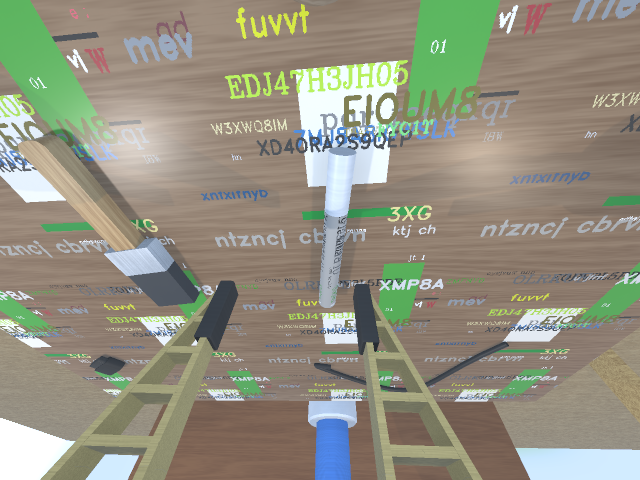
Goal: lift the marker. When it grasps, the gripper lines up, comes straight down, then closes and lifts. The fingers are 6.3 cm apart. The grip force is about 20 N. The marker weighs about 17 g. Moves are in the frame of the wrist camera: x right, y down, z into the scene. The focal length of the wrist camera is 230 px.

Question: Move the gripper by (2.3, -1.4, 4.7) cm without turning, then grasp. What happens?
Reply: The fingers miss it, and close on air.

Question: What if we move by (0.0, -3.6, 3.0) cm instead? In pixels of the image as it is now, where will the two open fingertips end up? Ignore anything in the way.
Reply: (252, 224) and (347, 226)

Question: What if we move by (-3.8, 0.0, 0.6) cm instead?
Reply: (174, 285) and (285, 288)

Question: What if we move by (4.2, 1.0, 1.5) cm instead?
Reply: (315, 300) and (420, 302)

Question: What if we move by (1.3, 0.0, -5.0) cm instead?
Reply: (219, 320) and (416, 326)

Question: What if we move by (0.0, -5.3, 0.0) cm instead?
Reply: (236, 189) and (353, 192)

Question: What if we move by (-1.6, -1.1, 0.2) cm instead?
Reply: (209, 266) and (323, 269)

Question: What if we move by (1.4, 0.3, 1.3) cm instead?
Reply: (267, 288) and (373, 291)

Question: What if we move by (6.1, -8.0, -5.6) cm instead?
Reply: (373, 56) and (589, 58)
